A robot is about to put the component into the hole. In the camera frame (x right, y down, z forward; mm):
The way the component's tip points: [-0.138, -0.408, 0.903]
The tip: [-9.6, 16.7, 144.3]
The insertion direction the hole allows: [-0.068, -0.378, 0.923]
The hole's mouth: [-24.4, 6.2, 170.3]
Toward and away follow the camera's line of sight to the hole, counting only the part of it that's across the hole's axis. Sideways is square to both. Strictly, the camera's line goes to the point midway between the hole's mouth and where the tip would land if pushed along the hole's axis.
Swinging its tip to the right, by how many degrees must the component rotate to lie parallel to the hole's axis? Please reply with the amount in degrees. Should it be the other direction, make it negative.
4
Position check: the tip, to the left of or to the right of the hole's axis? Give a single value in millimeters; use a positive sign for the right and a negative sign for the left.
12.8
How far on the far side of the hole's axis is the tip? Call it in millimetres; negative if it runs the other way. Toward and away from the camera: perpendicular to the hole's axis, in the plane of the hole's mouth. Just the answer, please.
-1.5
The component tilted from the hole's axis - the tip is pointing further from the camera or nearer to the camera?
Nearer
